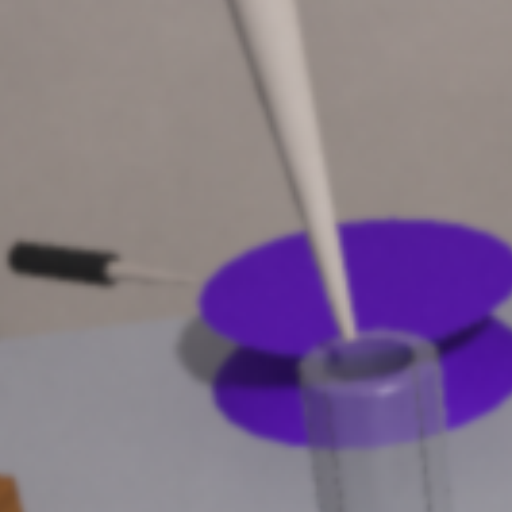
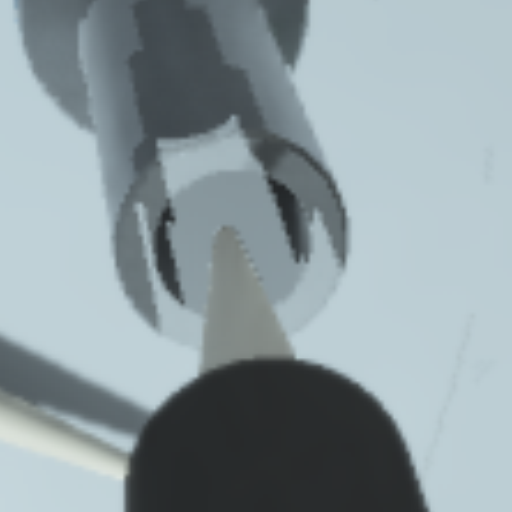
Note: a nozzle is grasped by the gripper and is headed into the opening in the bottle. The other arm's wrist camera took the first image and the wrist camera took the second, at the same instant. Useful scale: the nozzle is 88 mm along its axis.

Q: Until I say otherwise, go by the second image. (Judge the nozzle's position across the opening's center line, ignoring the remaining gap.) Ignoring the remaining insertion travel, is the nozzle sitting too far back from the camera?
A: No.

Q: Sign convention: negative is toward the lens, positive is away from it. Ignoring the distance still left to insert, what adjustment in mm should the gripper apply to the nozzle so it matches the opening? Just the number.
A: 1.6

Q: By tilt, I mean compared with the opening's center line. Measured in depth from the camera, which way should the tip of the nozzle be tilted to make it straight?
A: Toward the camera

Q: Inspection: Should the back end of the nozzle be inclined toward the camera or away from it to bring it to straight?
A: The back end should be inclined 7° away from the camera.

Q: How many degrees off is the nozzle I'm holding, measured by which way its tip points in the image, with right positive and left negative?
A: 2°

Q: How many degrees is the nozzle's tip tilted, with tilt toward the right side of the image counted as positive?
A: 2°

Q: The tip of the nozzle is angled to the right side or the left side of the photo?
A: It is angled to the right side.
